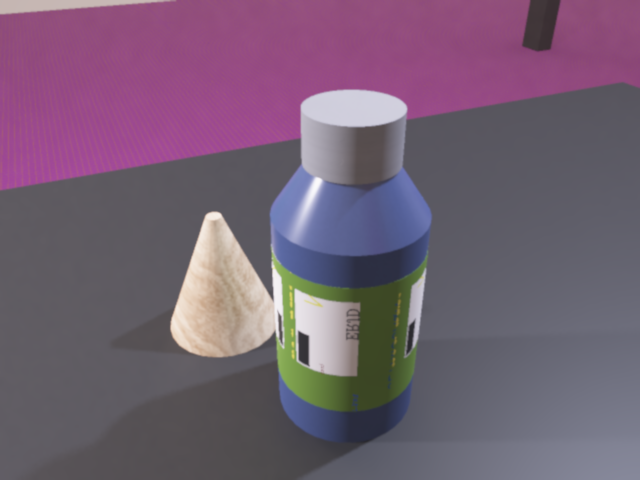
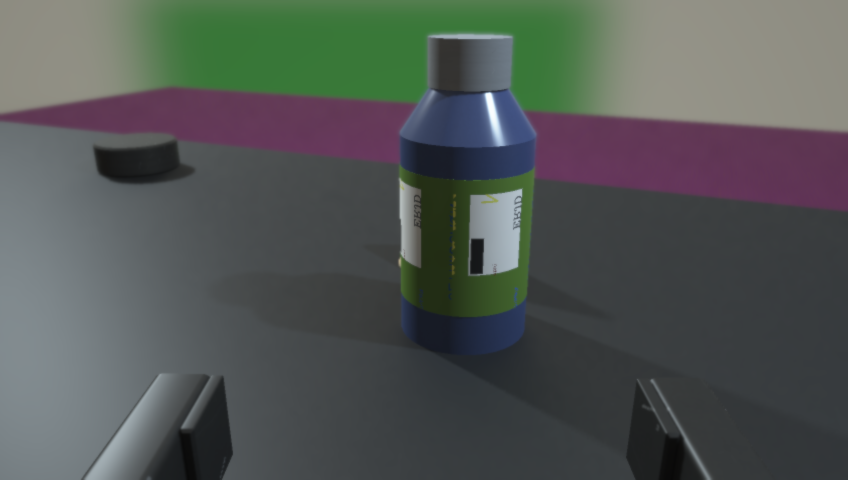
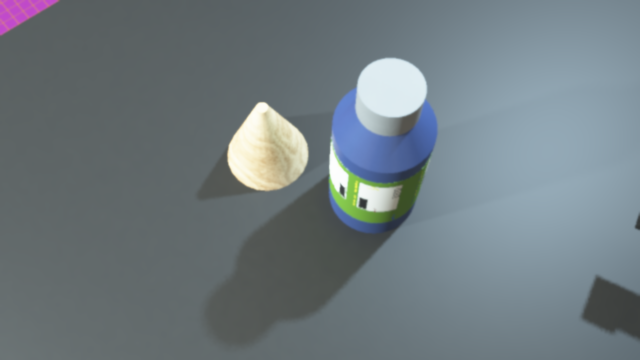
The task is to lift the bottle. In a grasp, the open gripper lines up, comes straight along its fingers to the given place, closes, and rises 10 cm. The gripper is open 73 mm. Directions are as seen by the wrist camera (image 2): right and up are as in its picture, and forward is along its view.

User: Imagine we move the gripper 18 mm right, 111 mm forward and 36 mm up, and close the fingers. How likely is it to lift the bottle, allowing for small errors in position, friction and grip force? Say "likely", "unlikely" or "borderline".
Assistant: borderline
